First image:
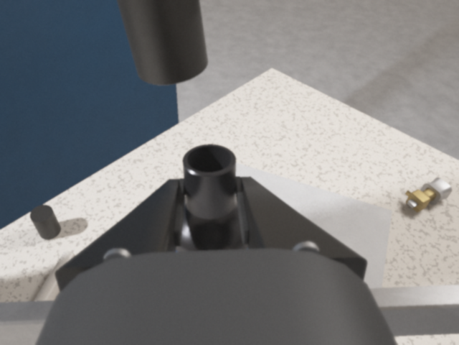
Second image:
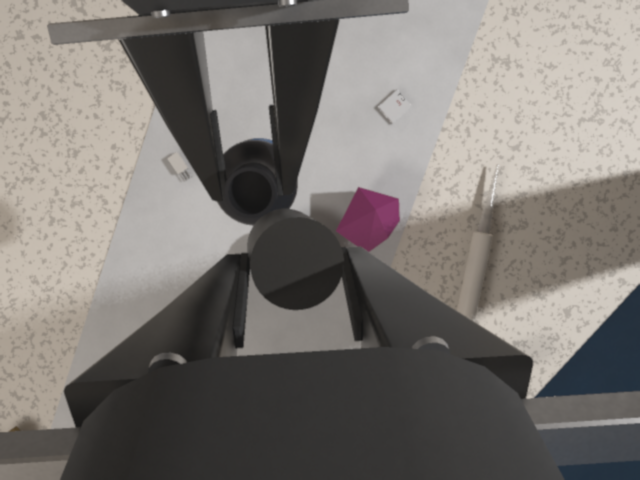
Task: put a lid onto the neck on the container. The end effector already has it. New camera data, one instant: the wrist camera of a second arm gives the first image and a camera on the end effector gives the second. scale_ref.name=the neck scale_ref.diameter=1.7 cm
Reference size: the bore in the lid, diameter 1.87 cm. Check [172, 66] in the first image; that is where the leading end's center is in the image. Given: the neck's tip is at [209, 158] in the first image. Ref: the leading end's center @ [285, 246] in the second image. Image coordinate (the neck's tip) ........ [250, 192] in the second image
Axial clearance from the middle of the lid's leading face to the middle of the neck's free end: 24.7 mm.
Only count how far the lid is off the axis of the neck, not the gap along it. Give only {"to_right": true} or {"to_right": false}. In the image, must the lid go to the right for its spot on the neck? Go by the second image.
{"to_right": false}
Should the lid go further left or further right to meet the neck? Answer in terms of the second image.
left
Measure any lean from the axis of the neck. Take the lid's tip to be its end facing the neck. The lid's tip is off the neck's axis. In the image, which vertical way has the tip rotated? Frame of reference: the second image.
Down
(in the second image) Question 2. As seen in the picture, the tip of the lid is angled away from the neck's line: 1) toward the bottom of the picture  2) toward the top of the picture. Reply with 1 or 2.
1
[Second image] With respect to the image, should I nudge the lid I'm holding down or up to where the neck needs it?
up
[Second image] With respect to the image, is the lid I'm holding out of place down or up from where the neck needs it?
down
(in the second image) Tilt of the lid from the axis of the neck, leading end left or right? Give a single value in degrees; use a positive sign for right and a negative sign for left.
-6
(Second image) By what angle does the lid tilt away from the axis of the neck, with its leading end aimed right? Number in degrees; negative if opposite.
-6
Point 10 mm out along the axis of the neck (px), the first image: [208, 131]
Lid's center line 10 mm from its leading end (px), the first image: [166, 34]
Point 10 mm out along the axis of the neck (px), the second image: [247, 197]
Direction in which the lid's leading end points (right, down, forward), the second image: [-0.13, -0.13, 0.98]
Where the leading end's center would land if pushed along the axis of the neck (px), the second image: [285, 229]
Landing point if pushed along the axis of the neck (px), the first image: [179, 136]
